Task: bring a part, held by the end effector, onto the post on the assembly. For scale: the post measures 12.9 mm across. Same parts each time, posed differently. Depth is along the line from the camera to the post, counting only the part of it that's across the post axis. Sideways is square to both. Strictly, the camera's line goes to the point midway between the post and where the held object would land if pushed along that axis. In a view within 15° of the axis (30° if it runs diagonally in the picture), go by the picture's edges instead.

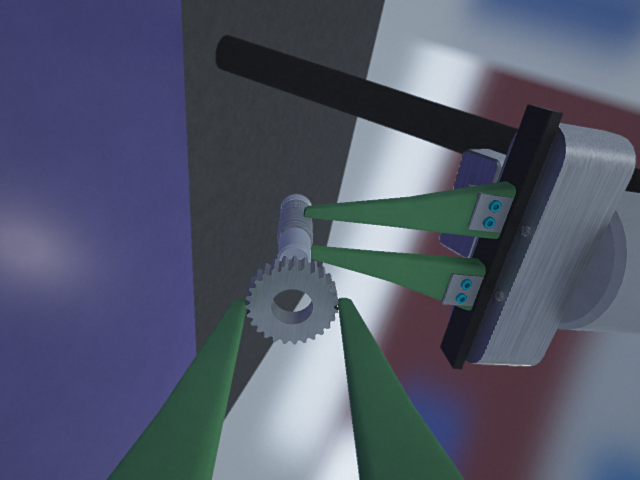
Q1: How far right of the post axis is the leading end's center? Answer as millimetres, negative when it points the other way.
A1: 0.0
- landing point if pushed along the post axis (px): (294, 260)
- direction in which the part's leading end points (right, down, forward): [-0.04, -0.43, 0.90]

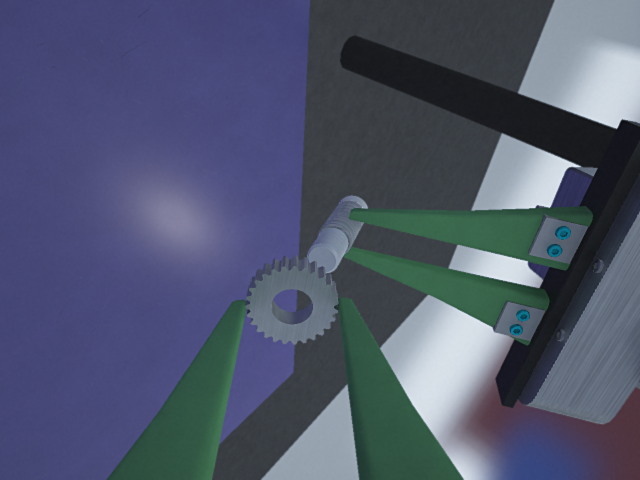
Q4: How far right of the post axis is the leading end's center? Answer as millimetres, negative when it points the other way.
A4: -2.1
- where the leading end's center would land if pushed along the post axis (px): (317, 256)
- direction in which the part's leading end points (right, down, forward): [-0.03, -0.42, 0.91]

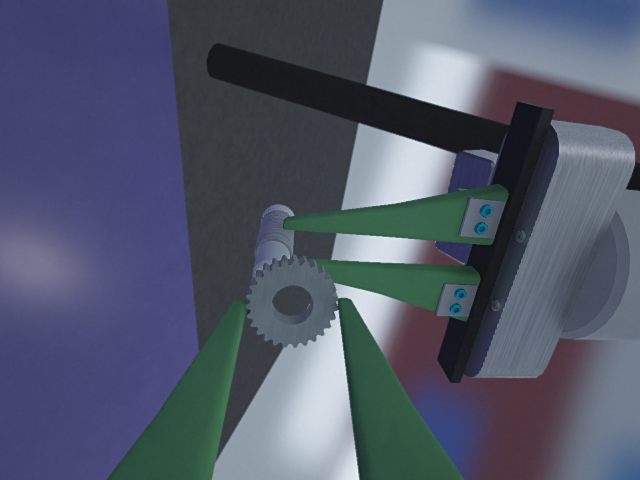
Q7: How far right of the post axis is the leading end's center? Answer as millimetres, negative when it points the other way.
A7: 7.9
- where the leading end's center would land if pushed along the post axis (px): (292, 278)
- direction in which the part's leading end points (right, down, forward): [-0.11, -0.23, 0.97]

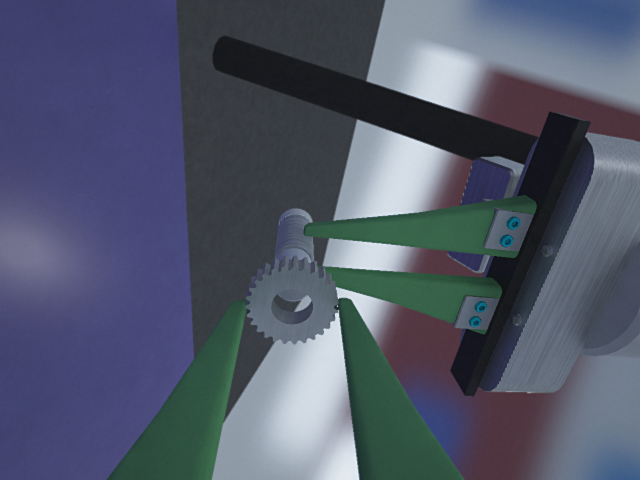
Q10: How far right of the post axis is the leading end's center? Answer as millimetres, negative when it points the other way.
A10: 0.0
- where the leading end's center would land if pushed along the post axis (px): (293, 286)
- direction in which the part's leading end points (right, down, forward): [-0.03, -0.42, 0.91]

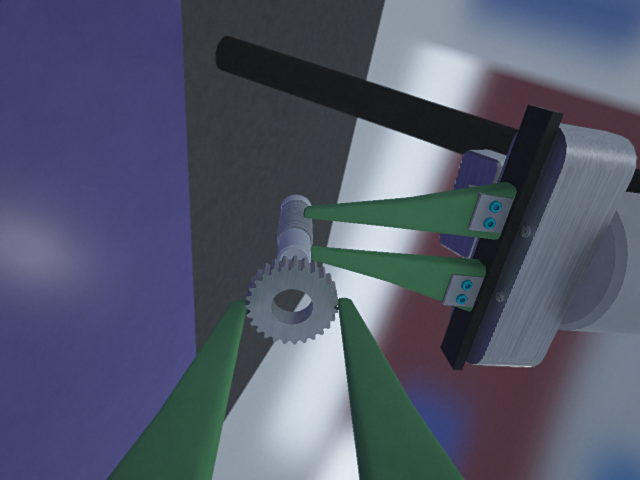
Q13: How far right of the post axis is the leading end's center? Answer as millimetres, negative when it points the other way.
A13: 0.0
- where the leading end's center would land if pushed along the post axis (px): (294, 261)
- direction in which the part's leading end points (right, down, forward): [-0.04, -0.42, 0.91]

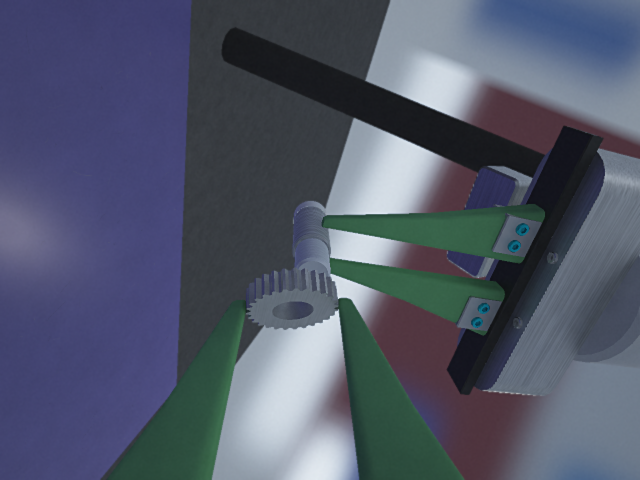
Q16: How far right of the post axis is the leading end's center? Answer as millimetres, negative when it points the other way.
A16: -7.1
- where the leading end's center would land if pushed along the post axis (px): (292, 273)
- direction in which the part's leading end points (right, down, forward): [-0.10, -0.82, 0.57]

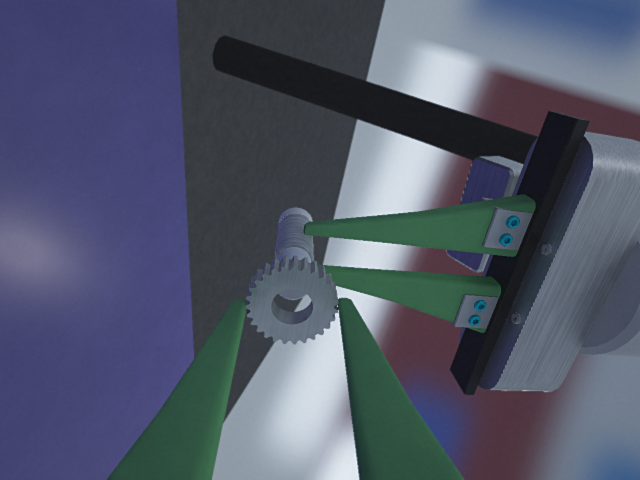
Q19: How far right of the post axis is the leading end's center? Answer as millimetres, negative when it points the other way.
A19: 0.0
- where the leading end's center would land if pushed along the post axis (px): (293, 285)
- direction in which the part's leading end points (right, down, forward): [-0.03, -0.42, 0.91]

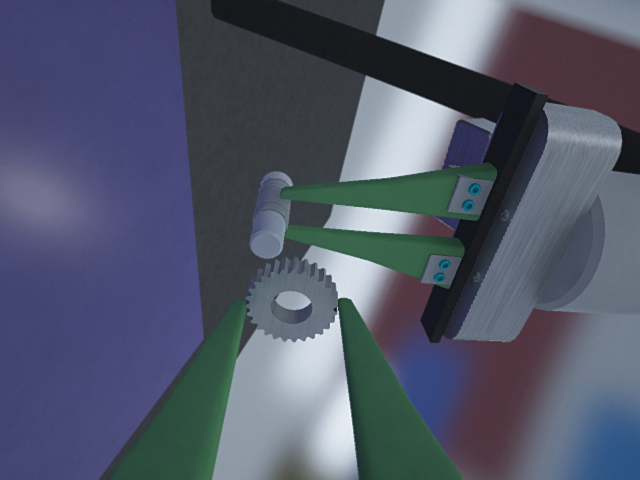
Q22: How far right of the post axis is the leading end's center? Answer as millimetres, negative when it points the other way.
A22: 11.7
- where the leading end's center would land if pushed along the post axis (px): (296, 247)
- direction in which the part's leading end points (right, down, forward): [0.02, -0.51, 0.86]
